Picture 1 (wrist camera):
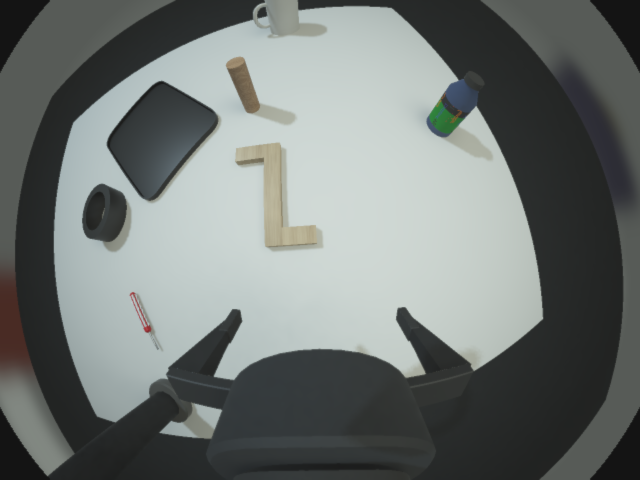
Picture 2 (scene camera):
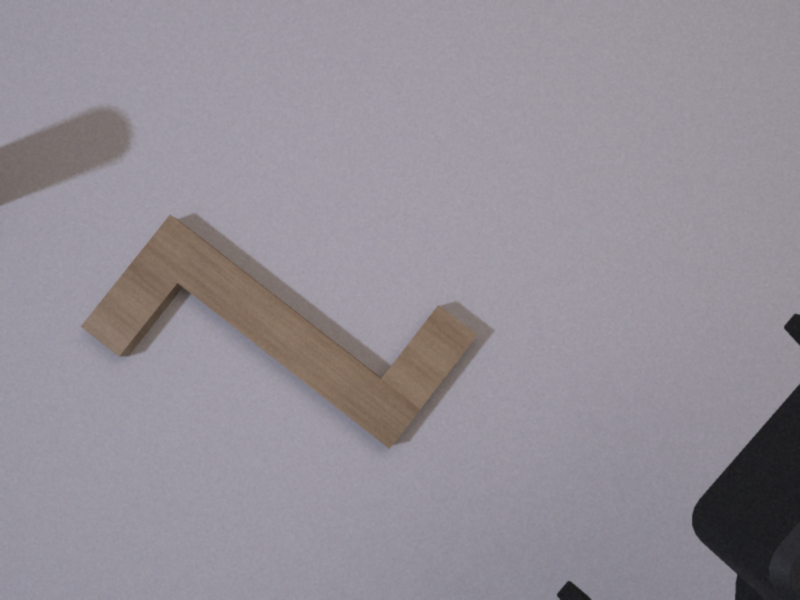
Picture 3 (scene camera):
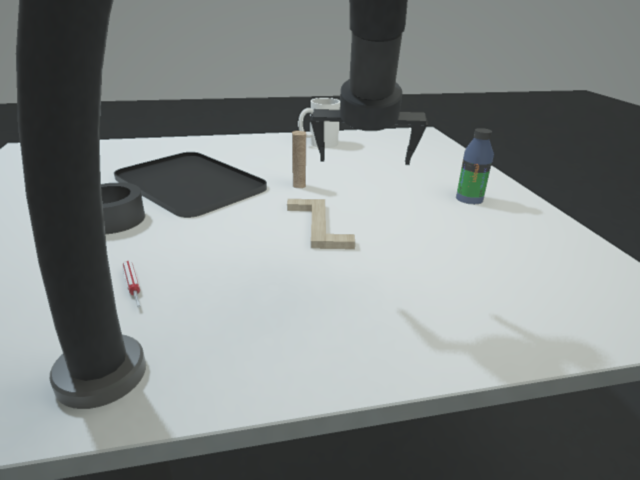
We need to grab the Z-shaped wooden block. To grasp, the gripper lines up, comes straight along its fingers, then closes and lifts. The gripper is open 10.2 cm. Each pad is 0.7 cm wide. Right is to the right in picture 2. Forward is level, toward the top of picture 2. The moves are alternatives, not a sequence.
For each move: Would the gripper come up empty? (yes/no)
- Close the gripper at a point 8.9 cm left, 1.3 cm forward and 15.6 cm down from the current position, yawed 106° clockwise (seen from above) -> yes
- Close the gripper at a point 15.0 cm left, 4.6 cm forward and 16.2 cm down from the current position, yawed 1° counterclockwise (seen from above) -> no
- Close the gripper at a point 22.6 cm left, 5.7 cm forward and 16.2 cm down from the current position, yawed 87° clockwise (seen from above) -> no
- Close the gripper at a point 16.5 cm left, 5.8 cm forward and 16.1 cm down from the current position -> no
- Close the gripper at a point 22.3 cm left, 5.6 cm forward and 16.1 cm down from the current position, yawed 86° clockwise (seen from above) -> no
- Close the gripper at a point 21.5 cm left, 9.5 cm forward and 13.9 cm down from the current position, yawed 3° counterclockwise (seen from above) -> yes
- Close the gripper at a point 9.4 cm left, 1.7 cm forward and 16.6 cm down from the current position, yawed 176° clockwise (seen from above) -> no
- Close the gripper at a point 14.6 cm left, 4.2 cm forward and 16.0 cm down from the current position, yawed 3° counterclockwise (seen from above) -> no
